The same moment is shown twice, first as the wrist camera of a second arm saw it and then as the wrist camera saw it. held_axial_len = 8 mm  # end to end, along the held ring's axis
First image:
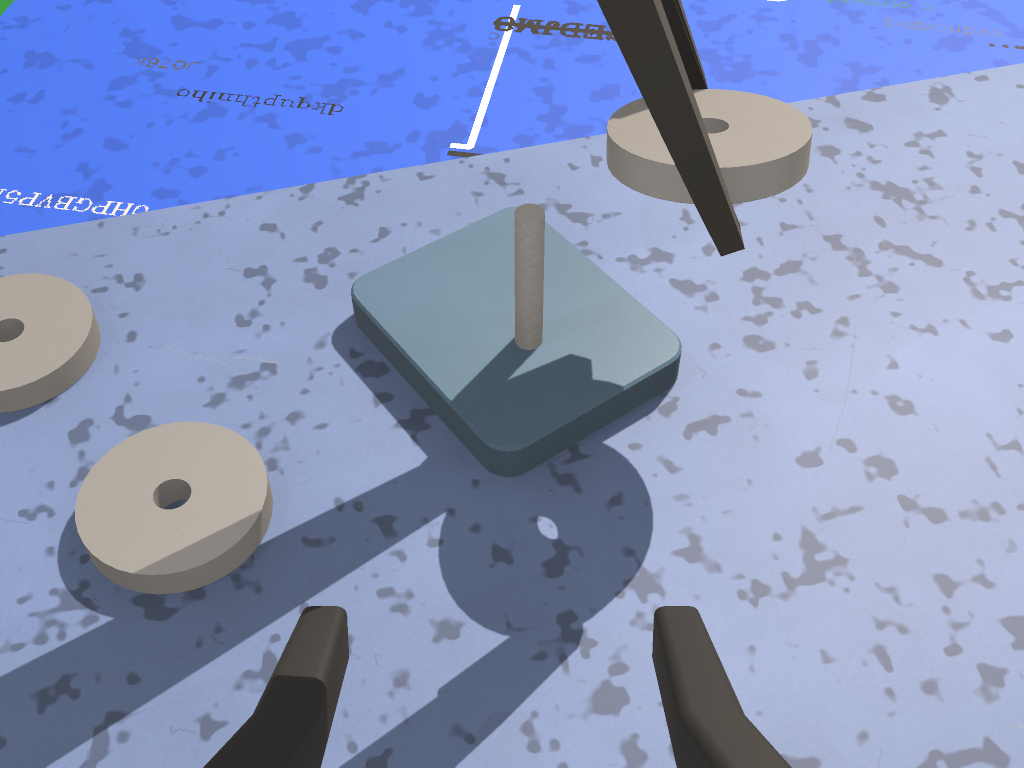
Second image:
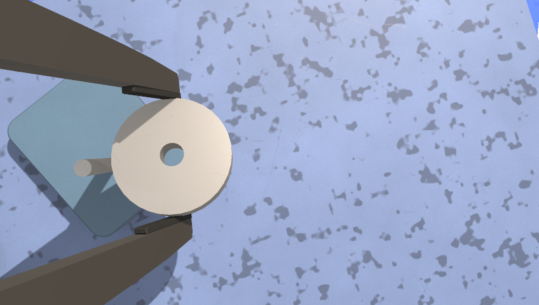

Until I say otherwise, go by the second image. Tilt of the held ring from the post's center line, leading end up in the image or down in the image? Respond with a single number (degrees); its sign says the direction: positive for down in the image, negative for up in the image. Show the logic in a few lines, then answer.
Leading end at (175, 159)
10 mm back along its center line: (170, 153)
If it were straight, that would be at (172, 159)
The difference has a component of 6.7 px up in the image
At about 2.95 px/mm, that's 6.7 / 2.95 = 2.3 mm
Its back end leans asin(2.3 / 10) = 13° that way, so its leading end points down in the image
Answer: 13
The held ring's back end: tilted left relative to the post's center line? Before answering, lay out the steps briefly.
Leading end at (175, 159)
10 mm back along its center line: (170, 153)
If it were straight, that would be at (172, 159)
The difference has a component of 1.6 px left
At about 3.0 px/mm, that's 1.6 / 3.0 = 0.5 mm
Its back end leans asin(0.5 / 10) = 3° that way, so its leading end points right
Answer: Yes
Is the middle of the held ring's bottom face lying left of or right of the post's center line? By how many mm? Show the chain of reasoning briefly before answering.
Leading end at (175, 159), post at (82, 168)
Gap along the axis ≈ 12.9 mm
Pushed straight on, it lands at (179, 158)
Its miss has a component of 96.8 px right
Scale that way ≈ 2.66 px/mm
Offset = 96.8 / 2.66 = 36.4 mm
Answer: 36.4 mm right
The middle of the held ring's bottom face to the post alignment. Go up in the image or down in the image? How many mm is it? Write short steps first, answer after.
Leading end at (175, 159), post at (82, 168)
Gap along the axis ≈ 12.9 mm
Pushed straight on, it lands at (179, 158)
Its miss has a component of 9.0 px up in the image
Scale that way ≈ 2.59 px/mm
Offset = 9.0 / 2.59 = 3.5 mm
Answer: 3.5 mm down
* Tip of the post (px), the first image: (529, 213)
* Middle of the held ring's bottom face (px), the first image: (706, 161)
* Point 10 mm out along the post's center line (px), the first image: (529, 176)
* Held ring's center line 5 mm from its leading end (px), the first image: (707, 138)
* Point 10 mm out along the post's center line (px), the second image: (73, 169)
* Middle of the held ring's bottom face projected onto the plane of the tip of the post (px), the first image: (699, 209)
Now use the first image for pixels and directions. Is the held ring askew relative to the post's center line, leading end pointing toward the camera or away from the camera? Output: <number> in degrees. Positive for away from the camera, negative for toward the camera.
-13
